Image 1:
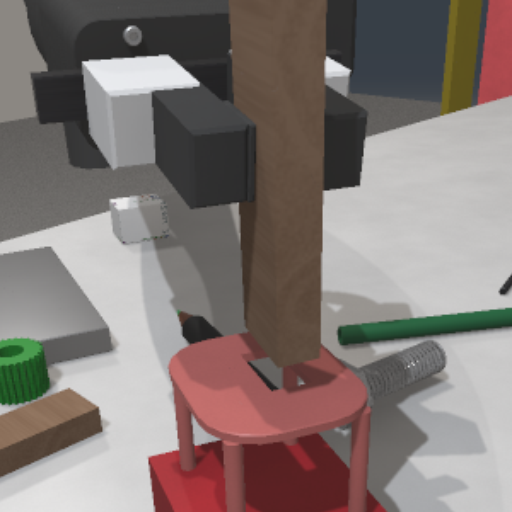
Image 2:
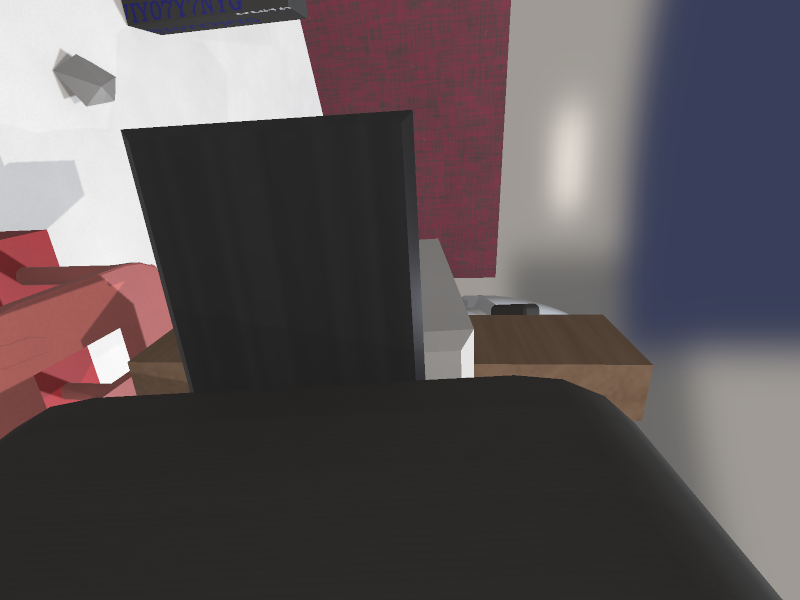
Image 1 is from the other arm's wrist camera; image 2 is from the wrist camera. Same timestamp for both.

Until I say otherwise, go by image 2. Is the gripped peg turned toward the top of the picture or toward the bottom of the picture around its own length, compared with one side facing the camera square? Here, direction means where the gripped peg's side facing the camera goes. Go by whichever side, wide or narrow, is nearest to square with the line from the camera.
down
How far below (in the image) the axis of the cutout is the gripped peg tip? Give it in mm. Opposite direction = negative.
-2.7
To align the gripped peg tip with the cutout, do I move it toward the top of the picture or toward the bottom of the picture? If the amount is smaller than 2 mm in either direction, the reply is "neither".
down
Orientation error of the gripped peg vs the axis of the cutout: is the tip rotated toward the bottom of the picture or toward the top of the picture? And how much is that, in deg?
down, 1 degree
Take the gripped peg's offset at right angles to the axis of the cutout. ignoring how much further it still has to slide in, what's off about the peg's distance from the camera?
it's too far
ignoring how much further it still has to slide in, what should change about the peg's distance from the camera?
make it closer
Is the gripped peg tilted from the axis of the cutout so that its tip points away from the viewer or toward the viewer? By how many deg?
toward, 5 degrees
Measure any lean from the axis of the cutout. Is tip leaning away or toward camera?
toward
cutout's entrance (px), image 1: [274, 368]
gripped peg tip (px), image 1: [281, 341]
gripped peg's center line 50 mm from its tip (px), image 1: [278, 156]
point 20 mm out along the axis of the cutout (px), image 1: [273, 303]
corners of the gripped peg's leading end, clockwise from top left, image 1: [244, 326], [284, 317], [320, 357], [277, 368]
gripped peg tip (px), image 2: [168, 360]
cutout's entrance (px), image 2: [95, 371]
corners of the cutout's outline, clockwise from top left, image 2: [33, 375], [128, 323], [142, 368], [56, 430]
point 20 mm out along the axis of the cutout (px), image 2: [181, 373]
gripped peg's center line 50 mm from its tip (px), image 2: [388, 361]
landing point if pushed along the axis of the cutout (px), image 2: [122, 359]
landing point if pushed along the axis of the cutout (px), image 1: [281, 379]
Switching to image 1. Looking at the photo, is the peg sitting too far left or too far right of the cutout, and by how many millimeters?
Too far right, 1.9 mm
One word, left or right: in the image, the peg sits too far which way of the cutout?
right
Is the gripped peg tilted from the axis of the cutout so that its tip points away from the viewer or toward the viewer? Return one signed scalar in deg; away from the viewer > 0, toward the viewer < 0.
5
